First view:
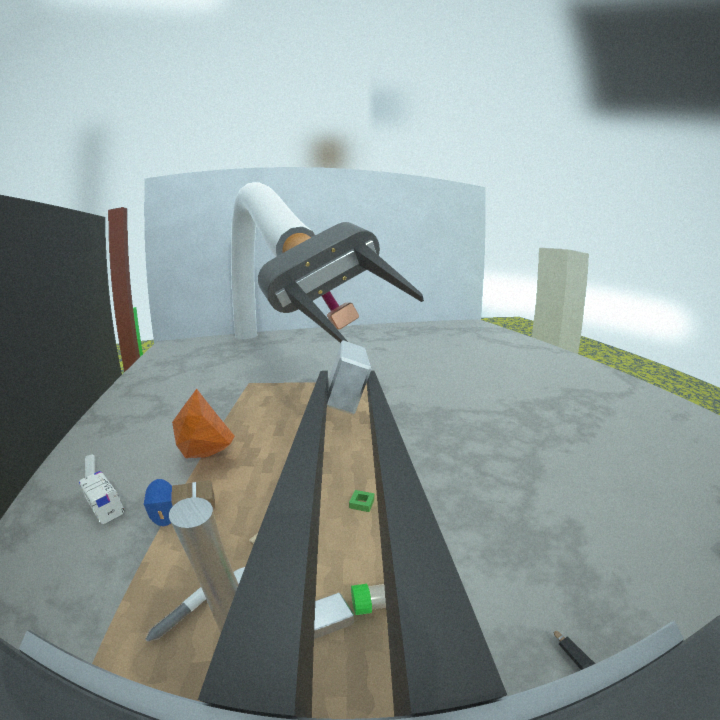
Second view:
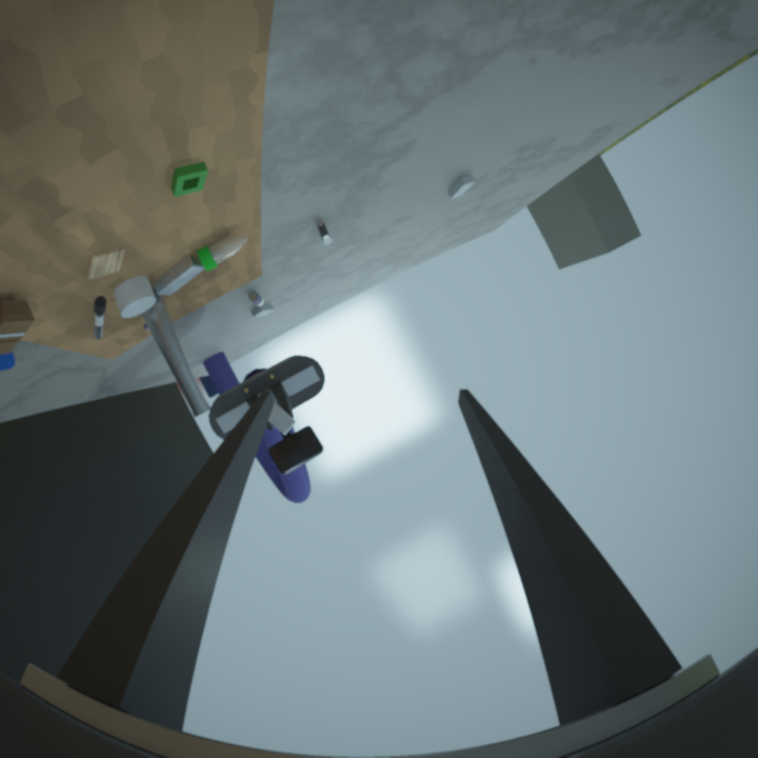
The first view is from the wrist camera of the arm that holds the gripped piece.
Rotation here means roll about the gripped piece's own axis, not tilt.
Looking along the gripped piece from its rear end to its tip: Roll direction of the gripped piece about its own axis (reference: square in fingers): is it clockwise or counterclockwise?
Clockwise
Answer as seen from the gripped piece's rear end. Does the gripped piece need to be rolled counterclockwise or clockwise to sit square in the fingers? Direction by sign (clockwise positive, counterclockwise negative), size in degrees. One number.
-20
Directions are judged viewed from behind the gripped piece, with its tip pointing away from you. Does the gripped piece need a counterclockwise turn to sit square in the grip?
Yes
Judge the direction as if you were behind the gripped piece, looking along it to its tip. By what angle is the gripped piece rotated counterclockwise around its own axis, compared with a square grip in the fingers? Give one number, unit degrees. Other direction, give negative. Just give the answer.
-20
